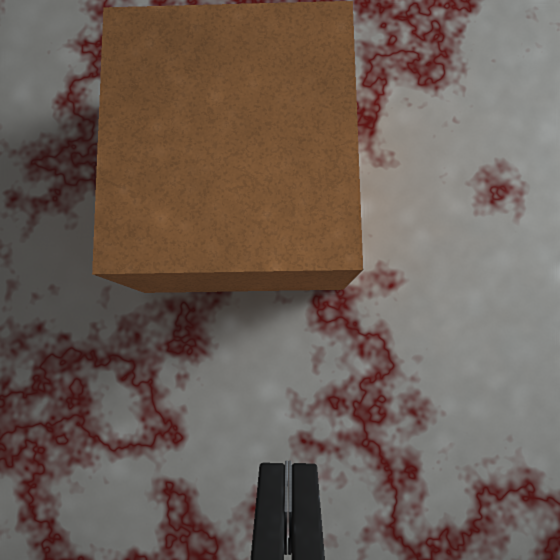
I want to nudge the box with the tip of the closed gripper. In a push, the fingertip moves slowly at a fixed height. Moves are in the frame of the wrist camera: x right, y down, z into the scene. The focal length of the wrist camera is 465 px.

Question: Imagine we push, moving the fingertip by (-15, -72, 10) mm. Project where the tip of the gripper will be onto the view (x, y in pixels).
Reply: (233, 210)

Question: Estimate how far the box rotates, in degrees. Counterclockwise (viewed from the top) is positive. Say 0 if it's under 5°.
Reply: 0

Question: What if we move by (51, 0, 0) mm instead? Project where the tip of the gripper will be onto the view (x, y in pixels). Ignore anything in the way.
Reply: (482, 480)

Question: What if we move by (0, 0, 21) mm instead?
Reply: (286, 451)

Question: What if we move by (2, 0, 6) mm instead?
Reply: (293, 470)

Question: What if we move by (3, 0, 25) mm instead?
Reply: (295, 446)

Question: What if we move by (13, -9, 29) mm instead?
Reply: (325, 414)

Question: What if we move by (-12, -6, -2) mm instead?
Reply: (242, 461)
